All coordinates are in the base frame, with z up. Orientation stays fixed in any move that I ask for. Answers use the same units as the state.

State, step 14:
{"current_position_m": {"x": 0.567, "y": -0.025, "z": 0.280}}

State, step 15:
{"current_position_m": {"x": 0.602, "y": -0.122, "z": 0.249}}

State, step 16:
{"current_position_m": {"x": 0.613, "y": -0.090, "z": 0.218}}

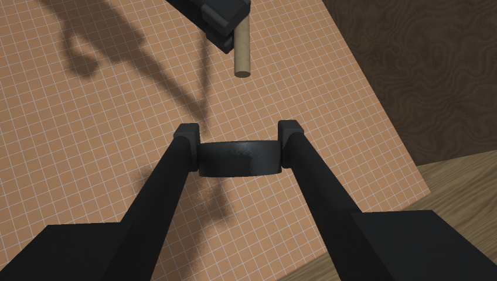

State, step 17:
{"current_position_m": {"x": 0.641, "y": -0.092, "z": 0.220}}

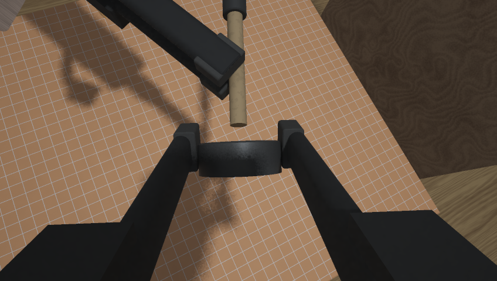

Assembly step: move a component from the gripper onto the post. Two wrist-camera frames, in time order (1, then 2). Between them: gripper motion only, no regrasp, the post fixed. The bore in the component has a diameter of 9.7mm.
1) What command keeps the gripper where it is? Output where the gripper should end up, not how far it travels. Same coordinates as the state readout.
{"x": 0.641, "y": -0.092, "z": 0.220}
